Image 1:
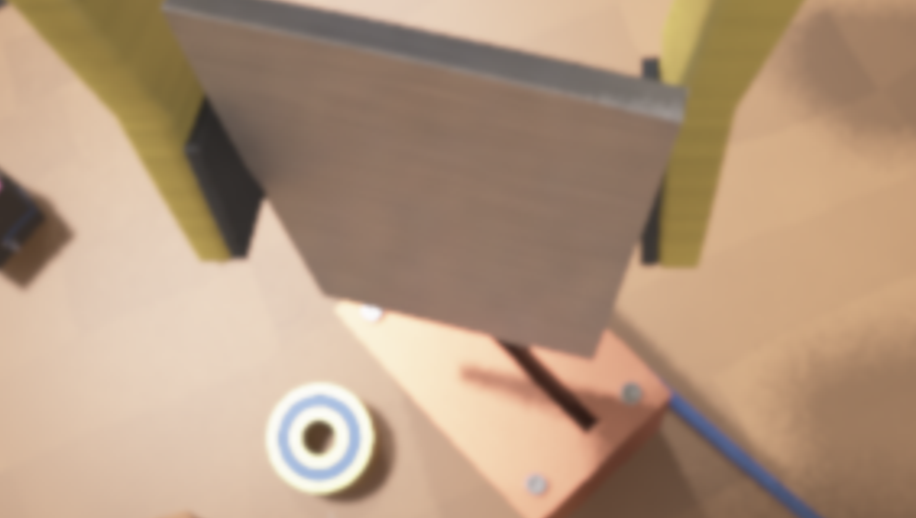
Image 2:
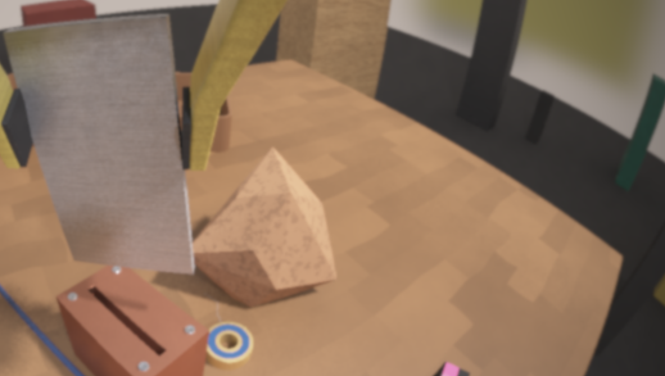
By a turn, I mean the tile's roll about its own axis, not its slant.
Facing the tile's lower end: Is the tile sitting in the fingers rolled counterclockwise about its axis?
Yes
